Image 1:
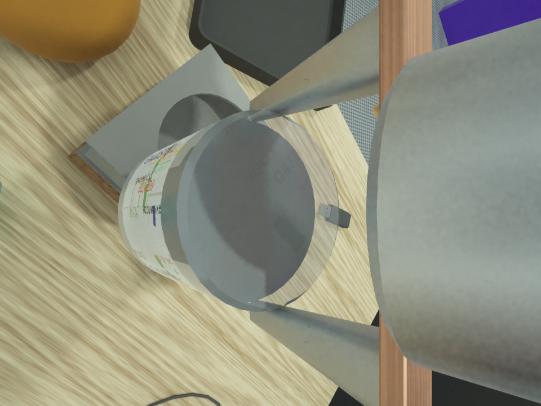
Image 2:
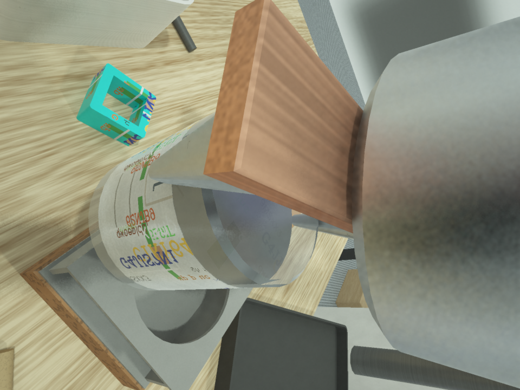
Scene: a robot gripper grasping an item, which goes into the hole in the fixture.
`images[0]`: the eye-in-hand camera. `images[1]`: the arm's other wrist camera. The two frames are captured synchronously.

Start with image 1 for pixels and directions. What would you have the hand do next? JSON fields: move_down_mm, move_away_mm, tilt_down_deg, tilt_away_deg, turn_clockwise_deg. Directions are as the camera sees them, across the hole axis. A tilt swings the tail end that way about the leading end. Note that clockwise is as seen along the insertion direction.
{"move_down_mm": -28.9, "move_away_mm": 32.8, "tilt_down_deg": 0, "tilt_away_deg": 0, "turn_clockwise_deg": 0}
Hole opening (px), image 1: (215, 152)
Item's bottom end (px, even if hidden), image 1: (186, 211)
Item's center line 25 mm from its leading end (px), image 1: (209, 211)
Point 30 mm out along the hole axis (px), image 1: (242, 143)
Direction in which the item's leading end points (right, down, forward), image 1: [-0.61, 0.01, 0.79]
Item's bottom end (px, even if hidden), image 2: (156, 222)
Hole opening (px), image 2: (189, 280)
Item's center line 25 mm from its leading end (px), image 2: (188, 213)
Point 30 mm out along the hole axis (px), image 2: (225, 278)
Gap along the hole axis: 17.0 mm
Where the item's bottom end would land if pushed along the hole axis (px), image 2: (138, 227)
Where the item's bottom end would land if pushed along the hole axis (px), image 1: (174, 211)

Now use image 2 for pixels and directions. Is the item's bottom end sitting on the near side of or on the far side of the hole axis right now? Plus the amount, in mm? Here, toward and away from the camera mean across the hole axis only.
Near side, 28.8 mm

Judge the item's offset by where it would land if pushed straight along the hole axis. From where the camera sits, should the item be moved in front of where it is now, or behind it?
behind

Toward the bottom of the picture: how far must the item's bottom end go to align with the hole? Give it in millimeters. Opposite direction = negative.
32.9
